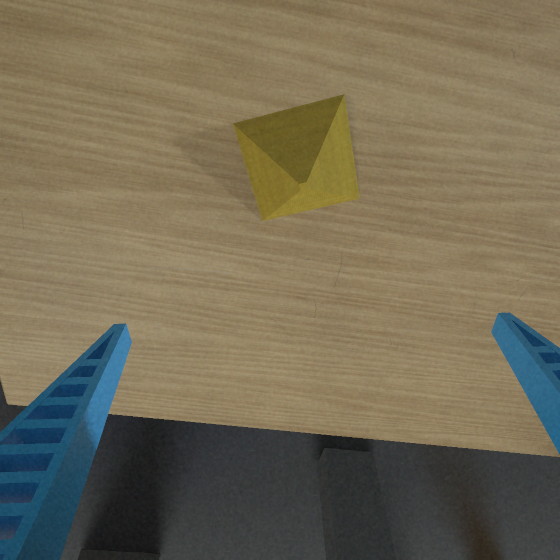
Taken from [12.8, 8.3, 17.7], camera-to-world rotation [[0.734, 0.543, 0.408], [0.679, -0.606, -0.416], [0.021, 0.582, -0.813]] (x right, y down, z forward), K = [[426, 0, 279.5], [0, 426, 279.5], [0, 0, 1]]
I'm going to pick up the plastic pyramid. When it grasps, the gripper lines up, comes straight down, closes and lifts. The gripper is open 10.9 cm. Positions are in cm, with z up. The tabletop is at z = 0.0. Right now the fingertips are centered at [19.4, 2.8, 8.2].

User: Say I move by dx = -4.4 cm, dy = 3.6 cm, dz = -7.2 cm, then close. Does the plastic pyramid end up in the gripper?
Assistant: No.
